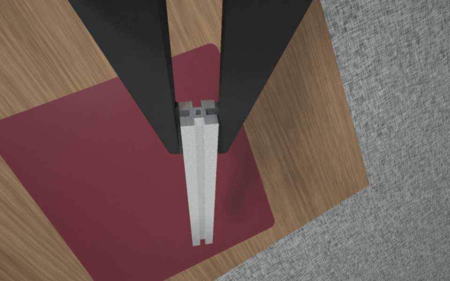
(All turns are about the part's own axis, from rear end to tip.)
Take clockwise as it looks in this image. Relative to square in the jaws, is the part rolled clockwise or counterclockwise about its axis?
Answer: Counterclockwise
